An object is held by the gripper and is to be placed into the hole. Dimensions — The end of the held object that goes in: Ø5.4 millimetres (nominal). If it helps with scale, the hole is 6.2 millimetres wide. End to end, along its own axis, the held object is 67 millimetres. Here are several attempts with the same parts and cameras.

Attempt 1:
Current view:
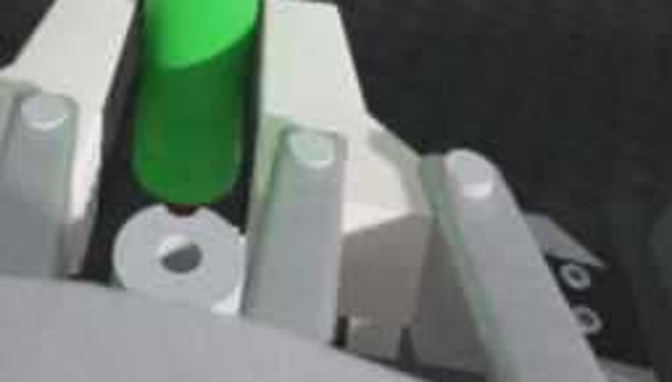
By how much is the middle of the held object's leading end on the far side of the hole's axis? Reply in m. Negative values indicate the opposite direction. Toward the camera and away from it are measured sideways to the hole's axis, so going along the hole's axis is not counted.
0.000
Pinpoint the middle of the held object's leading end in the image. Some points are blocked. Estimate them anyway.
[182, 203]
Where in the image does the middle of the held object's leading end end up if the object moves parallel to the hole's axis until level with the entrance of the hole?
[177, 254]

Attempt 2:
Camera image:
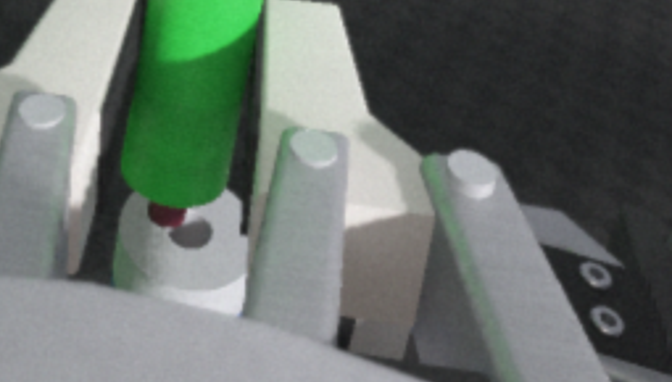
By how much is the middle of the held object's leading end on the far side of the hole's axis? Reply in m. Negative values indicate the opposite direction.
0.001
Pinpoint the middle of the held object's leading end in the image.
[166, 215]
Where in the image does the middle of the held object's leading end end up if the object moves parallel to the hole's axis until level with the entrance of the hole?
[165, 218]

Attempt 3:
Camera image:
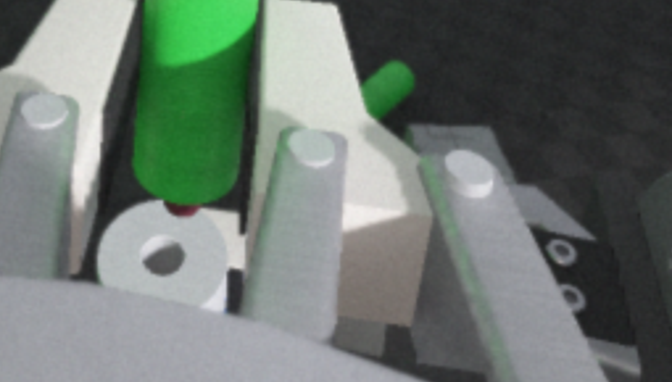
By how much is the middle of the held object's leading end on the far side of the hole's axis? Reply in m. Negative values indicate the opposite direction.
0.000
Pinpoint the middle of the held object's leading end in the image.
[182, 203]
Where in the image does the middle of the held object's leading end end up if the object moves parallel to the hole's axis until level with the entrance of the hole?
[181, 257]

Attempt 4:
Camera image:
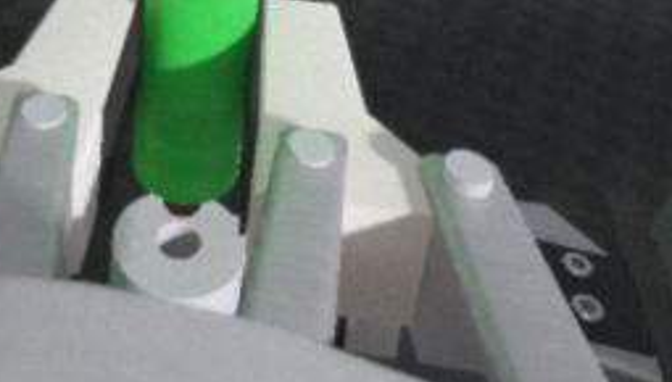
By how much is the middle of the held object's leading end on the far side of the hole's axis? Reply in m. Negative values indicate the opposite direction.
0.000
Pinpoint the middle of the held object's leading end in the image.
[182, 203]
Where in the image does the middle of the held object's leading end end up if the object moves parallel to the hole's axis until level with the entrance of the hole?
[178, 240]

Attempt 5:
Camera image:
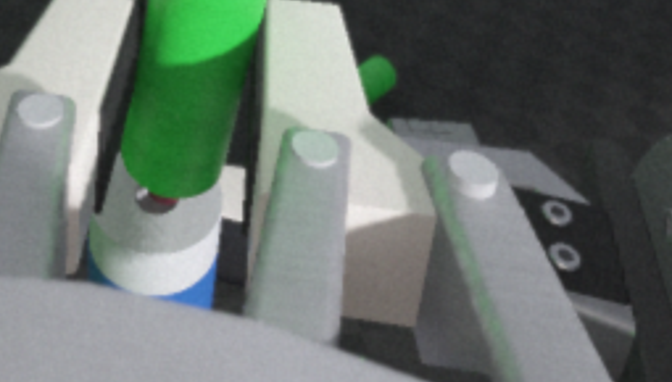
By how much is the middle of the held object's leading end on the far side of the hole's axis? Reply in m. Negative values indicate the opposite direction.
0.001
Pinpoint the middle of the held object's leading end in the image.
[164, 189]
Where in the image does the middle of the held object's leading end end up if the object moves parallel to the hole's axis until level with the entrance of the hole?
[164, 192]
